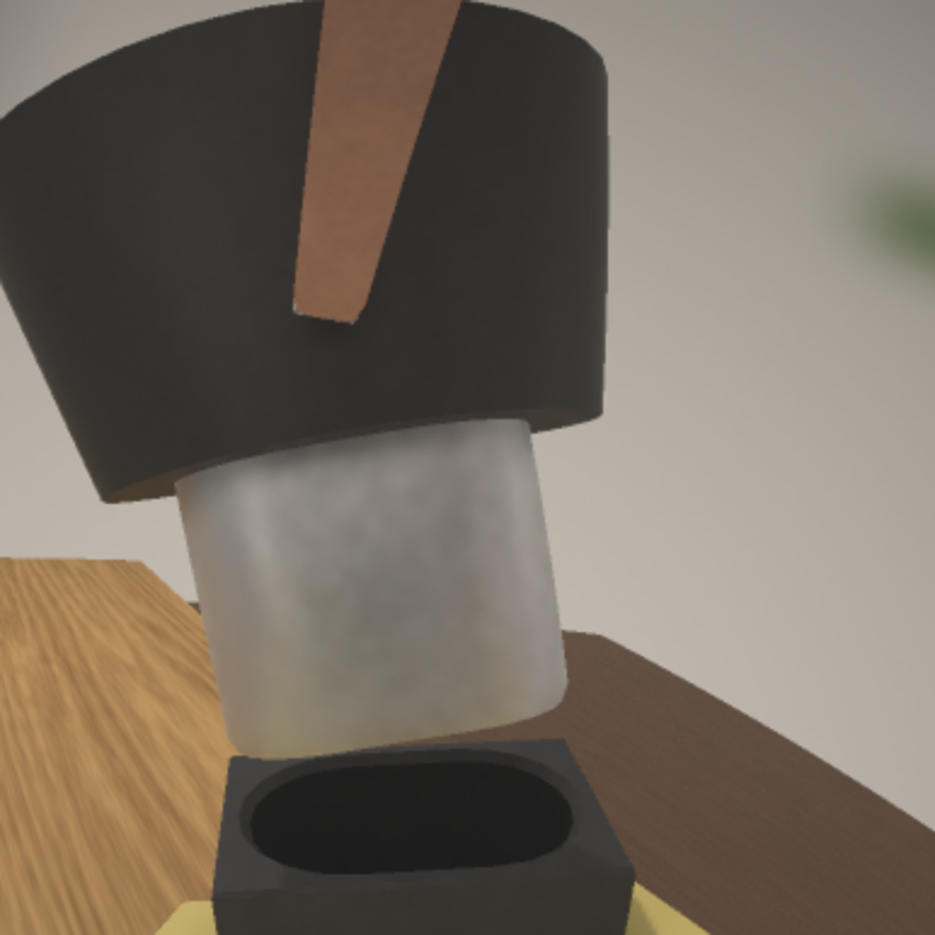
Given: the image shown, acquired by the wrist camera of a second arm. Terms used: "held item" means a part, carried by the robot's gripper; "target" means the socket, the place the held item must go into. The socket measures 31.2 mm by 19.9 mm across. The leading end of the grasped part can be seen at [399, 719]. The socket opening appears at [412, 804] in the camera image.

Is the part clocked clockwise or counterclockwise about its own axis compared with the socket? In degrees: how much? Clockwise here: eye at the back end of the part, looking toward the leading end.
2 deg clockwise
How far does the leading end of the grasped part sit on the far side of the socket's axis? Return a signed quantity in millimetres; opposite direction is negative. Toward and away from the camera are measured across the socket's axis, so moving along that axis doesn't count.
-1.7
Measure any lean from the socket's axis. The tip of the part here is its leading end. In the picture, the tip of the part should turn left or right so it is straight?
left
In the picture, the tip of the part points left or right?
right
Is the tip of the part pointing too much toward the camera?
Yes
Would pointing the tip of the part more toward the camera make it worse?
Yes
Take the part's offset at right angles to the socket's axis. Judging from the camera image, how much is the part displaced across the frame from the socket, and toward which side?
1.1 mm toward the left
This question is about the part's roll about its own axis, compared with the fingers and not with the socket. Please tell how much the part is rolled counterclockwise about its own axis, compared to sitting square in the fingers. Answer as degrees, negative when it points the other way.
-1
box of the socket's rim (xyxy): [250, 753, 573, 867]
